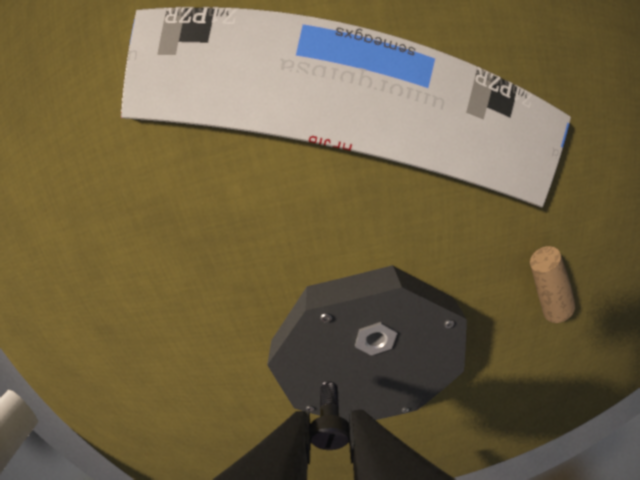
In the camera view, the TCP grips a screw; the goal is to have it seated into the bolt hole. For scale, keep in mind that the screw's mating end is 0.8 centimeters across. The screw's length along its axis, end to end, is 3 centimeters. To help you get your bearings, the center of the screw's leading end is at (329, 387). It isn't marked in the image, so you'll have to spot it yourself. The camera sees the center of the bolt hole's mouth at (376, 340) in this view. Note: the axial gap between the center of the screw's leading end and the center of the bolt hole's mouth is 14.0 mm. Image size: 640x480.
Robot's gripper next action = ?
Swing the screw's rear end 7° away from the camera, pivoting on its leading end. Move the screw 23 mm right and 12 mm toward the camera. Then slide it straight in.
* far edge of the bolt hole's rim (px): (376, 347)
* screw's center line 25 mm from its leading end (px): (329, 431)
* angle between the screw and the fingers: 0°
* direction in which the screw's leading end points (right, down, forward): [0.01, -0.31, 0.95]
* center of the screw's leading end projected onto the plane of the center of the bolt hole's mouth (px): (328, 363)
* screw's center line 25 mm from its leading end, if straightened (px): (330, 435)
